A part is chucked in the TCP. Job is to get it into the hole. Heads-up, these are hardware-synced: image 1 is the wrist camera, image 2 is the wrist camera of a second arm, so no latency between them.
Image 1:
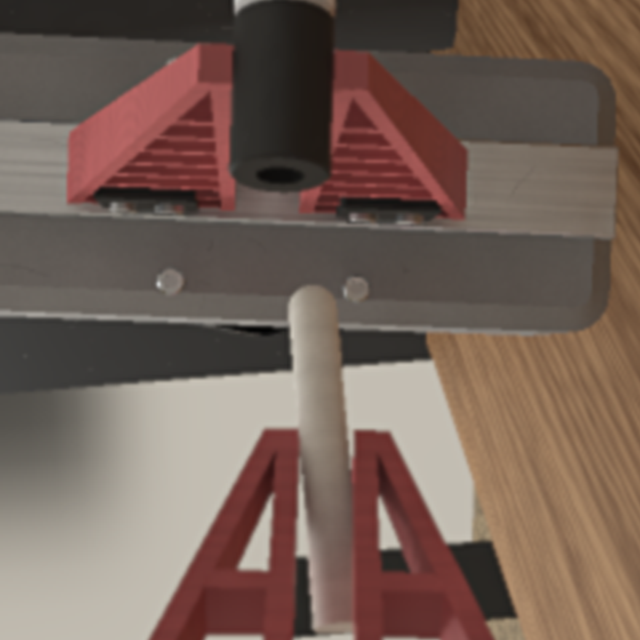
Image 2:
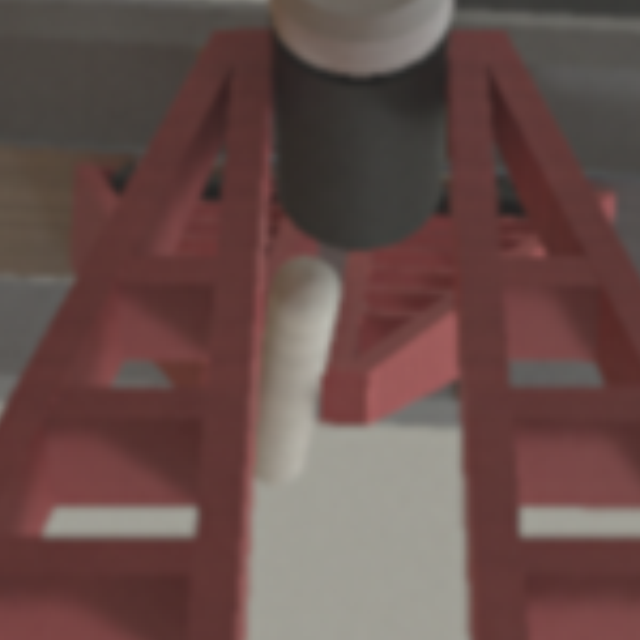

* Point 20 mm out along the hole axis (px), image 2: [356, 338]
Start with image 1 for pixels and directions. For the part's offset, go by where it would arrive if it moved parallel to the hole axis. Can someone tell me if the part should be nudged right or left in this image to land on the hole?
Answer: It should be nudged left.
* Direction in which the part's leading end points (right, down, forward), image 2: [0.10, -0.54, -0.84]
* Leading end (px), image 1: [311, 287]
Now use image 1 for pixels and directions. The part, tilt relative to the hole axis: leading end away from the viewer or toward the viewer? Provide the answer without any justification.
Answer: Away
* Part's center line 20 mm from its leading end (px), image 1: [325, 463]
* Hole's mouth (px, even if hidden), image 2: [358, 185]
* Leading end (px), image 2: [307, 276]
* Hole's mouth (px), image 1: [280, 175]
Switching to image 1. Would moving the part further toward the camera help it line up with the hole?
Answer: No
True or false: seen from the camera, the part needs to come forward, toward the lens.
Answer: False
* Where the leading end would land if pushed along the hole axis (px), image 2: [306, 172]
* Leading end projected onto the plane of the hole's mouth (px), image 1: [313, 173]
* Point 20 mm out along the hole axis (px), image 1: [275, 350]
